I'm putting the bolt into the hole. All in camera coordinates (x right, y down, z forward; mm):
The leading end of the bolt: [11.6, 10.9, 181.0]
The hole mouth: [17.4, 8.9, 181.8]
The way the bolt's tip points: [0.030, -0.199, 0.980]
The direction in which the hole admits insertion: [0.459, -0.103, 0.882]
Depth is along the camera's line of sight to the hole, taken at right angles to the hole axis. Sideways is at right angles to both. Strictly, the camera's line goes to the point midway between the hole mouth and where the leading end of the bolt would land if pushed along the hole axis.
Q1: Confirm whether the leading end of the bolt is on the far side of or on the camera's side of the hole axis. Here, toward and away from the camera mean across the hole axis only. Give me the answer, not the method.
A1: Far side
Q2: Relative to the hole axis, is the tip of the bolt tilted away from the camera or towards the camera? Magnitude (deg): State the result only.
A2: 22° away
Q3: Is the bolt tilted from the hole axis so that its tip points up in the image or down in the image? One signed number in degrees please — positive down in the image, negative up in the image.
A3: -15
